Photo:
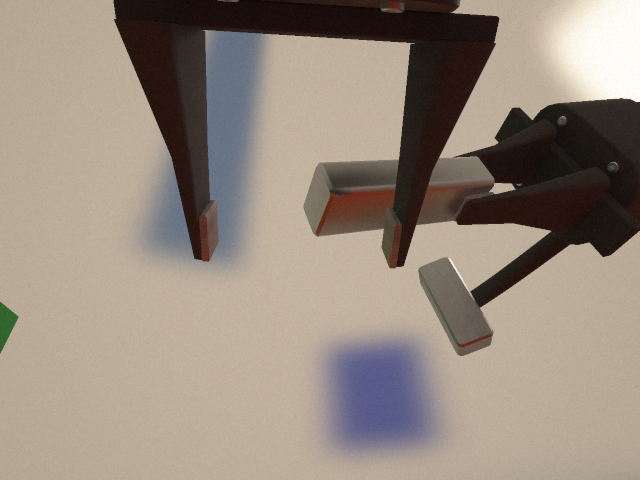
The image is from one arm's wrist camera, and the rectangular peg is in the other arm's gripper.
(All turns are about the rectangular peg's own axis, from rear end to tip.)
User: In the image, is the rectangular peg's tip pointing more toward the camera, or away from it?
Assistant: Toward
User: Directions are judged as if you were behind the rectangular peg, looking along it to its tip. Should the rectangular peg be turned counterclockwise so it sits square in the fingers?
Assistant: No
